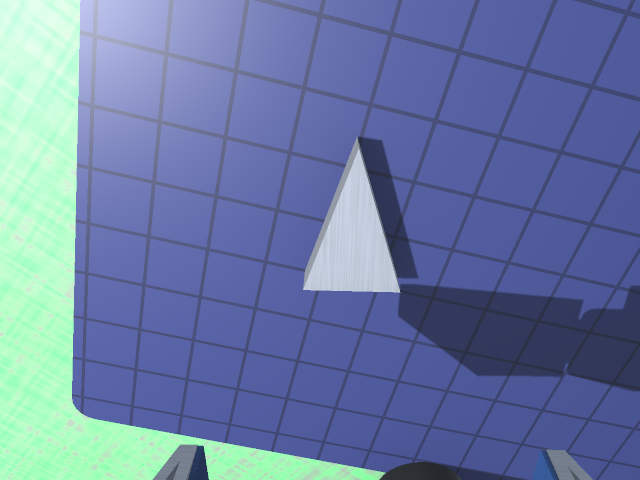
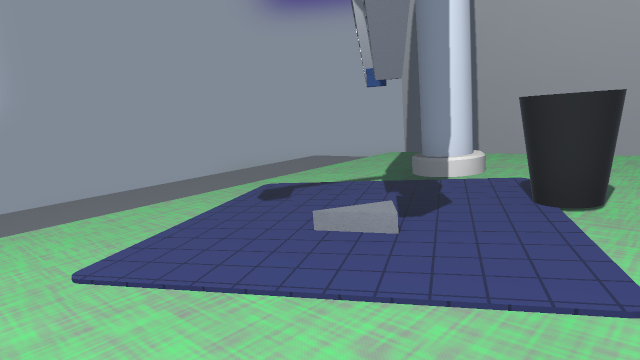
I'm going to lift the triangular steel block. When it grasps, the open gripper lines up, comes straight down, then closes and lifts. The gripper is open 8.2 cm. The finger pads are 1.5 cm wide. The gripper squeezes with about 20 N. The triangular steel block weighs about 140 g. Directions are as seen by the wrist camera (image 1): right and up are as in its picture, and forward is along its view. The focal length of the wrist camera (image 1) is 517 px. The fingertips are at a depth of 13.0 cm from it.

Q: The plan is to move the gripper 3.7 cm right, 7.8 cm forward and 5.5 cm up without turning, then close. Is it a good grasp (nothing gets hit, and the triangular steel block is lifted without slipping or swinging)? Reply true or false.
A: false

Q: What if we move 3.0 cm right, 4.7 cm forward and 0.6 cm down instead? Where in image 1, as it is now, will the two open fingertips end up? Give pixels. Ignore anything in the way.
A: (325, 423) and (566, 427)

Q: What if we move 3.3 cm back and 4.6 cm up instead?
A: (168, 300) and (609, 304)
